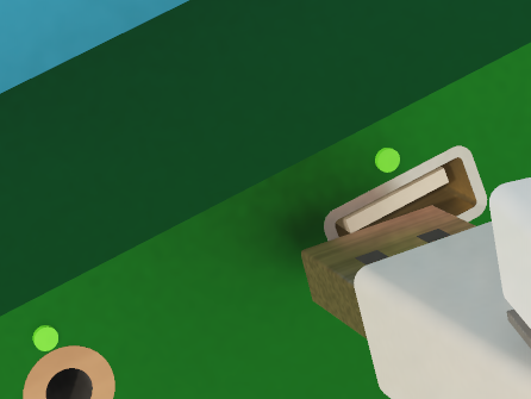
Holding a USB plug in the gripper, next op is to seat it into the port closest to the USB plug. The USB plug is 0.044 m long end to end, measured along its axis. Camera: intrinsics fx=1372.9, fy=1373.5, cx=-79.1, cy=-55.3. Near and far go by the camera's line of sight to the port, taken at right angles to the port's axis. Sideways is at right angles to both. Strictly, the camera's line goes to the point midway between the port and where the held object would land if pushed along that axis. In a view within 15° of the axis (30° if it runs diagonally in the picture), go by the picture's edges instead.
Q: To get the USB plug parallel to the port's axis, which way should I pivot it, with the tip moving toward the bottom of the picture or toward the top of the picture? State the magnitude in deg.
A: 3° up
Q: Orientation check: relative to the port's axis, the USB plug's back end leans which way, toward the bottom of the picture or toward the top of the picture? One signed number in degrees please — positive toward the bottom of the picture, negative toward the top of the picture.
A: -3
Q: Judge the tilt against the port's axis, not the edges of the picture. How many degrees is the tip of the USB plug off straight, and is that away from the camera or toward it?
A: 4°, away from the camera
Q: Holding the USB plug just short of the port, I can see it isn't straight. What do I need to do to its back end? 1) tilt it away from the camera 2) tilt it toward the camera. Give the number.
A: 1
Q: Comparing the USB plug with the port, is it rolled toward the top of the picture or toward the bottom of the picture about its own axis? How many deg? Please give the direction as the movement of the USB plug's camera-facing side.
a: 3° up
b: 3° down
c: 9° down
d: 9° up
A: d
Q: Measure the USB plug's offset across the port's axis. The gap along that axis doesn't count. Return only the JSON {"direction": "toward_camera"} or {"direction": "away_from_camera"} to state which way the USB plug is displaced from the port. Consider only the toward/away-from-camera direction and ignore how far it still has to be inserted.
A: {"direction": "toward_camera"}
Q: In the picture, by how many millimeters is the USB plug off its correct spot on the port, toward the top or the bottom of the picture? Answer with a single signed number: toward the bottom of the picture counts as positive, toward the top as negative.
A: +4 mm
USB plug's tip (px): (372, 252)
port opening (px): (406, 213)
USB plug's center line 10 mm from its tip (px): (439, 291)
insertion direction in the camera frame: [-0.20, -0.15, 0.97]
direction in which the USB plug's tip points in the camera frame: [-0.17, -0.07, 0.98]
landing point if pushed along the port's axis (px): (356, 241)
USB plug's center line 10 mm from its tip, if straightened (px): (443, 301)
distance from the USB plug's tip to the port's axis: 5 mm
